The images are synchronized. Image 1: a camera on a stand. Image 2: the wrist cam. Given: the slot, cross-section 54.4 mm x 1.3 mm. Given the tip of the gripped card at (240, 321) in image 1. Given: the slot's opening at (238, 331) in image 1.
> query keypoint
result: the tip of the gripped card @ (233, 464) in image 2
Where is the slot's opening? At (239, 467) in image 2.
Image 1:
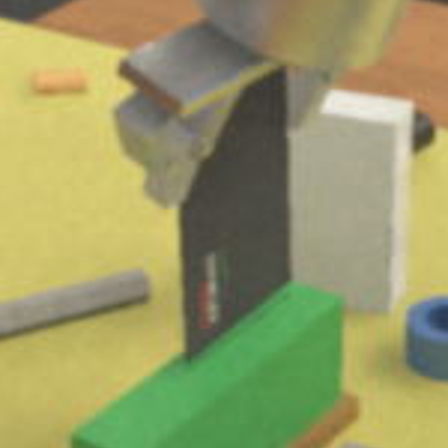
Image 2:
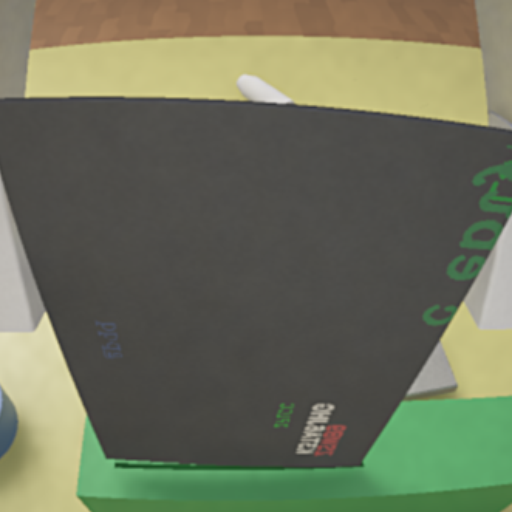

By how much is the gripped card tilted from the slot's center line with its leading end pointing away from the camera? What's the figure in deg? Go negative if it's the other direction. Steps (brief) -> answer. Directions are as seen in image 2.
Leading end at (233, 464)
50 mm back along its center line: (248, 334)
If it were straight, that would be at (228, 334)
The difference has a component of 0.1 px away from the camera
At about 6.23 px/mm, that's 0.1 / 6.23 = 0.0 mm
Its upper end leans asin(0.0 / 50) = 0° that way
So: 0
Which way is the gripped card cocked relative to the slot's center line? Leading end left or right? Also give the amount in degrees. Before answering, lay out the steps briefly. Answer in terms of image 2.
Leading end at (233, 464)
50 mm back along its center line: (248, 334)
If it were straight, that would be at (228, 334)
The difference has a component of 19.9 px right
At about 7.46 px/mm, that's 19.9 / 7.46 = 2.7 mm
Its upper end leans asin(2.7 / 50) = 3° that way, so its leading end points left
So: 3° left
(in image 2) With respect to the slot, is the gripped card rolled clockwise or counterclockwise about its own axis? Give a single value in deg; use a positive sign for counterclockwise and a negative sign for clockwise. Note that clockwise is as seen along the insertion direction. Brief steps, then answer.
Across its leading end, its midline runs from (112, 458) to (352, 464)
Matched to the slot, that would run from (112, 459) to (352, 463)
So it's rolled about 1° clockwise
So: -1
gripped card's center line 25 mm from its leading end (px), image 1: (237, 249)
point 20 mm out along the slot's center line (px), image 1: (238, 272)
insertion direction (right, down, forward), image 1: [0.00, 0.91, 0.40]
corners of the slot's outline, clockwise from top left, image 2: (118, 462), (359, 461), (359, 467), (118, 468)
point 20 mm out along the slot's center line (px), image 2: (238, 430)
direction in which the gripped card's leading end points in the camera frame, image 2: [-0.09, 0.61, 0.78]
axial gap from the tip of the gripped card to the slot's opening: 2.7 mm
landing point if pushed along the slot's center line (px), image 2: (233, 468)
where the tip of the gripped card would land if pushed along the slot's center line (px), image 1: (240, 329)
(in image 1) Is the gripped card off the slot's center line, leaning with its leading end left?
no
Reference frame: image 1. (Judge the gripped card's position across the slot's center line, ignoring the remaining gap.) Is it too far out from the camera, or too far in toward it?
Too far out from the camera, 1.1 mm.
